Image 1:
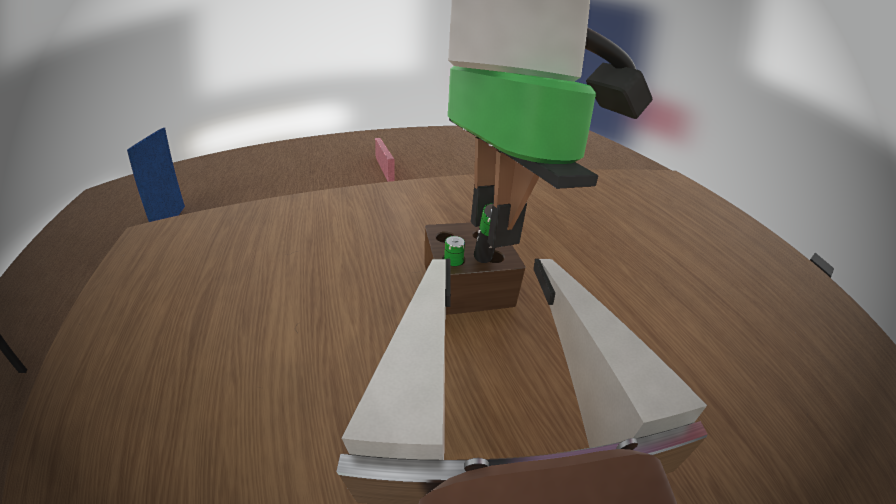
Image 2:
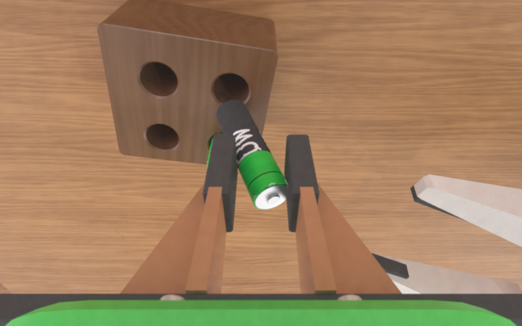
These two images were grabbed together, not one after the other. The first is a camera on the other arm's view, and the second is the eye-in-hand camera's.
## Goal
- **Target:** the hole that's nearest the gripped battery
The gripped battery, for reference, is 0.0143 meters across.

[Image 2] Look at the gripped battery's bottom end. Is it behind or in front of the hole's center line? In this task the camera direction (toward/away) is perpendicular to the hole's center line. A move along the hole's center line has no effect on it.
Behind

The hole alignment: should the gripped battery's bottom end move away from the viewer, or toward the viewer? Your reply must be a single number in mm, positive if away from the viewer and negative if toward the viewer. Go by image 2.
-9

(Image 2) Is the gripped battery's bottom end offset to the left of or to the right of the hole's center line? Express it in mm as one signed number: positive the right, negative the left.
1

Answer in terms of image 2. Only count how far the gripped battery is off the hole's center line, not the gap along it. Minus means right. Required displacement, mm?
1 mm

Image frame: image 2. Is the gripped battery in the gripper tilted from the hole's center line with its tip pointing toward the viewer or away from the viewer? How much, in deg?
Toward, 3.3 degrees
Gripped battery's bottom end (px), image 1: (483, 255)
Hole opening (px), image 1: (493, 256)
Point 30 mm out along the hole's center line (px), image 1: (499, 221)
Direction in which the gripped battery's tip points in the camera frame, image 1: [-0.06, 0.56, 0.83]
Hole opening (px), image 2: (230, 91)
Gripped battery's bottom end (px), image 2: (231, 112)
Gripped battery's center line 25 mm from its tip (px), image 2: (249, 149)
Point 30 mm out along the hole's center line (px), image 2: (225, 131)
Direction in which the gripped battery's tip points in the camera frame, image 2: [-0.35, -0.71, 0.62]
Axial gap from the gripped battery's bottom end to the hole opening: 3 mm
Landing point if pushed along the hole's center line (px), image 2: (231, 109)
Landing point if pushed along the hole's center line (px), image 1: (482, 258)

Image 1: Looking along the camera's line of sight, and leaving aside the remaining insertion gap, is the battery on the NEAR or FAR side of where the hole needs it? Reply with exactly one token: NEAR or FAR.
NEAR

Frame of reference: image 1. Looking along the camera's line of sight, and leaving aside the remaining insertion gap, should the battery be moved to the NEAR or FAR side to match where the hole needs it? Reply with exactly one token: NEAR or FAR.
FAR

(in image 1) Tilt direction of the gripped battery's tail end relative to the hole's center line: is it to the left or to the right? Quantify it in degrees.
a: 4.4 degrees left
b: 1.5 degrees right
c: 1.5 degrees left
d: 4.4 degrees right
d

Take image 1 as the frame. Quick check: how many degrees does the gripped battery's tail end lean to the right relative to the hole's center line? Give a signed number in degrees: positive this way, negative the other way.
4.4
